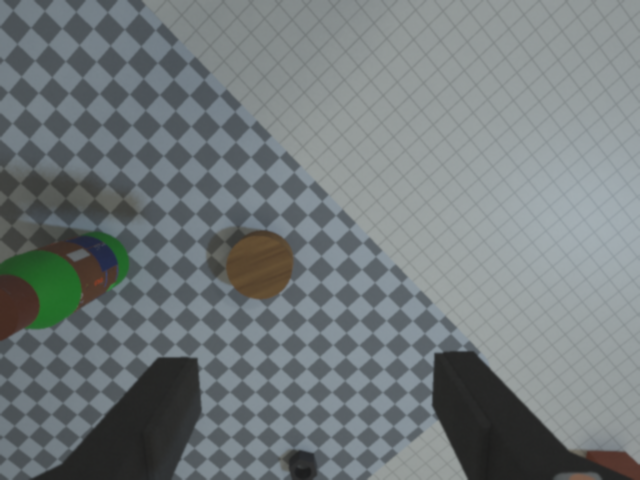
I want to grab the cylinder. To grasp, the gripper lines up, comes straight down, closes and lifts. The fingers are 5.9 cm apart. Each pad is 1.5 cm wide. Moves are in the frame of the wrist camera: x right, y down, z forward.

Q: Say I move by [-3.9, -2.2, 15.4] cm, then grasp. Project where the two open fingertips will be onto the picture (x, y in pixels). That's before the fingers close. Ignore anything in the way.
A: [211, 262] and [303, 260]

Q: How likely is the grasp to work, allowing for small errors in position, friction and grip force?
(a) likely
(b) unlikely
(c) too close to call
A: a

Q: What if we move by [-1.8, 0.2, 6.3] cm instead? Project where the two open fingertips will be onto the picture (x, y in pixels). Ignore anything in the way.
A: [203, 332] and [346, 329]

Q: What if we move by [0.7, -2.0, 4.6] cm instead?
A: [257, 283] and [416, 280]
